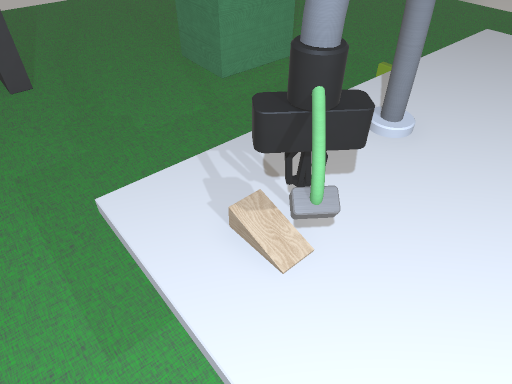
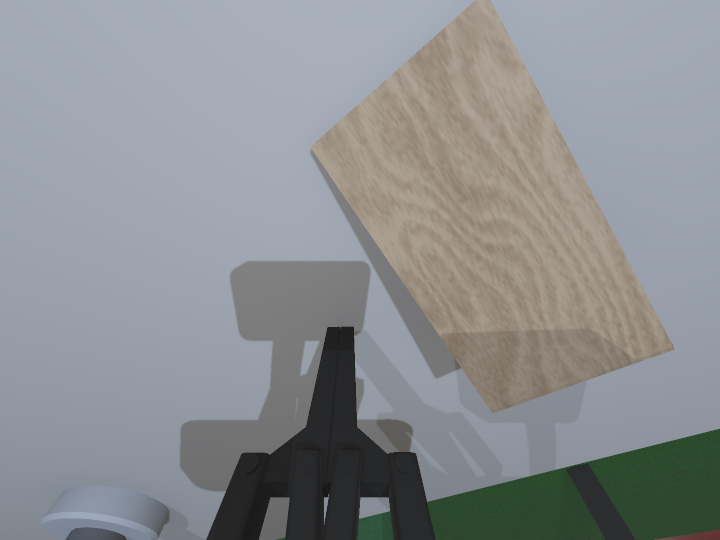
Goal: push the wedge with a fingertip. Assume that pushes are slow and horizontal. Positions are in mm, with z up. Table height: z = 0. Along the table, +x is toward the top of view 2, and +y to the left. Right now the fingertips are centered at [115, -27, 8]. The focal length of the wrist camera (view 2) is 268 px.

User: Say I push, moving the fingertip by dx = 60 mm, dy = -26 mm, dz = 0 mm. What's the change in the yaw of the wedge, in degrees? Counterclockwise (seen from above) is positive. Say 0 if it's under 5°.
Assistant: -25
